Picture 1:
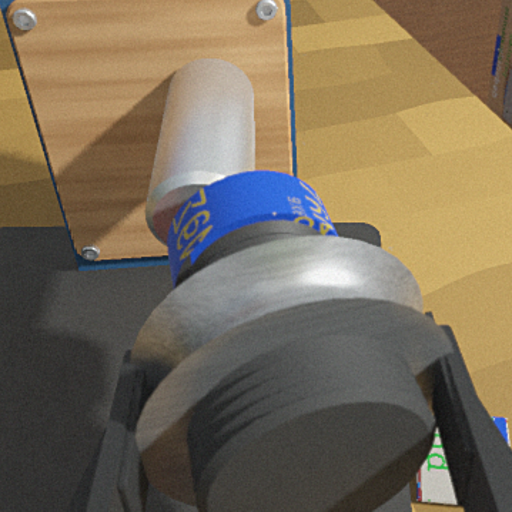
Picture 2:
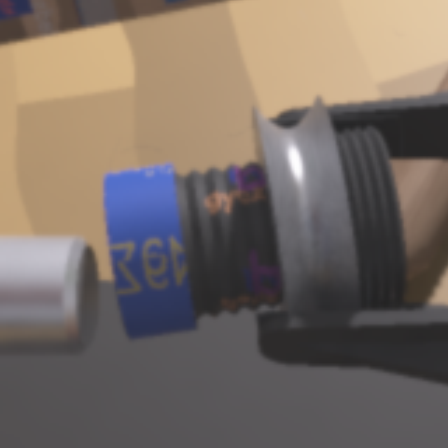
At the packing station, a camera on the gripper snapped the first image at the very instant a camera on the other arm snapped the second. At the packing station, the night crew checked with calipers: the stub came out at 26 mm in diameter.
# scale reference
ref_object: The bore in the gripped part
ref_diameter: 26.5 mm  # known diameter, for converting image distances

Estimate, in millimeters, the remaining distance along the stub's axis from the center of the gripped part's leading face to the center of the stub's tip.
4.8 mm

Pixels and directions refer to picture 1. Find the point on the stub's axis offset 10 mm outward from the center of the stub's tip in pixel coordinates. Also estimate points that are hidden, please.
[197, 249]

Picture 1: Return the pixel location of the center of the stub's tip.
[200, 221]

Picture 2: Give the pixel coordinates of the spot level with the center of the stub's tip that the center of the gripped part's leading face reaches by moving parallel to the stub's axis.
[96, 256]

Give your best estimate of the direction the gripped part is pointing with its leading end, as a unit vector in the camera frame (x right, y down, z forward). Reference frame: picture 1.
[-0.29, -0.57, 0.77]

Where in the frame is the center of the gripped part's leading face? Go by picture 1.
[249, 235]

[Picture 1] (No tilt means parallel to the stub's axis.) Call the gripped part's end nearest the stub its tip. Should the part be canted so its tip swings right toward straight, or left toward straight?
Right

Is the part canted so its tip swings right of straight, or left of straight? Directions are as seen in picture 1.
Left

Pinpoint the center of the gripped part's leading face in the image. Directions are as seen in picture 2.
[117, 256]

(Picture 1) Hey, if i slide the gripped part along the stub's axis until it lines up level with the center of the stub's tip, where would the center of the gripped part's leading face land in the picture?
[249, 222]

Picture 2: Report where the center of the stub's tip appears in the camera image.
[88, 295]

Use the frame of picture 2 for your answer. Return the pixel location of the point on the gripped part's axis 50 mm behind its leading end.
[338, 222]

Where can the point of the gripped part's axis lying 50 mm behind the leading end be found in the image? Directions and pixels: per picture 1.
[305, 418]

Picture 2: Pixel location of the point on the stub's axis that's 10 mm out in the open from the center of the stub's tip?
[133, 295]

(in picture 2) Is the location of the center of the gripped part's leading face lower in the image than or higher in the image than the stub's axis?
higher

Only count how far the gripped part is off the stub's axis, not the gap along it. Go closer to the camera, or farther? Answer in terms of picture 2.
Closer.

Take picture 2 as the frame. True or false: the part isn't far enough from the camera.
False
